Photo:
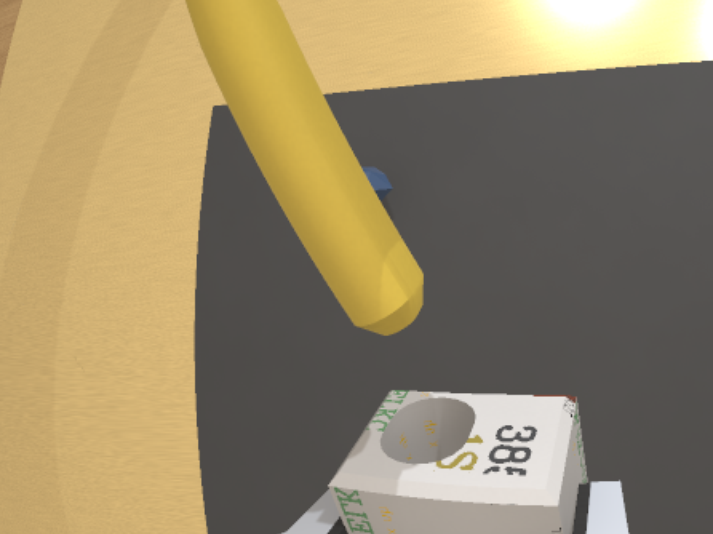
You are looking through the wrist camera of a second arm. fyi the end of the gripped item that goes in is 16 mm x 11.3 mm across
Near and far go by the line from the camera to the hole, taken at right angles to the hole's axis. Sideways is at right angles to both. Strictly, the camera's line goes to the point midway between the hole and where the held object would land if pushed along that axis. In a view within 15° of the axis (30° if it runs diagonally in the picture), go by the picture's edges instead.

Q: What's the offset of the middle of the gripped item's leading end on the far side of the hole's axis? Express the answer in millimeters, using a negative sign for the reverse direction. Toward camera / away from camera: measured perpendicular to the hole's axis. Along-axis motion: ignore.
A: -6
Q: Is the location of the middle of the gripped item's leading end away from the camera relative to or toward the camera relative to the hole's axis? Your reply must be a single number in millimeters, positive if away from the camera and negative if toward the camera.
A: -6
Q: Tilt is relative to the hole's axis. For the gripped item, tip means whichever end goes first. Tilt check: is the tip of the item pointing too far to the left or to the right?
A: right
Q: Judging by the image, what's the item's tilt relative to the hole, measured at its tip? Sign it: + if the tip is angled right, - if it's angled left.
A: 21°
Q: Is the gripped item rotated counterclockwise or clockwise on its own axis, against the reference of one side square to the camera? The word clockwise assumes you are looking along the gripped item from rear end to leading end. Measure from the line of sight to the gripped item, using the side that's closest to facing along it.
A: Clockwise
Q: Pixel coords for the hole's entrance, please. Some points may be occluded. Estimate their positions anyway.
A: (428, 428)
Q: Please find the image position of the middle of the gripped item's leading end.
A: (402, 318)
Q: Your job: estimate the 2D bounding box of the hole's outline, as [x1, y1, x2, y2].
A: [380, 397, 475, 464]
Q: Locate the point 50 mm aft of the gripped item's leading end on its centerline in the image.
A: (245, 34)
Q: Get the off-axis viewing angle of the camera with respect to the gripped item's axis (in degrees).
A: 72°
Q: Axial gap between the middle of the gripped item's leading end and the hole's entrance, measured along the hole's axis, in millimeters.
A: 26 mm
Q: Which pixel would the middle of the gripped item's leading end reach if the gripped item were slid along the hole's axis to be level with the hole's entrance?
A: (432, 445)
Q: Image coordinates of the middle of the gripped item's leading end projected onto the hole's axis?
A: (399, 304)
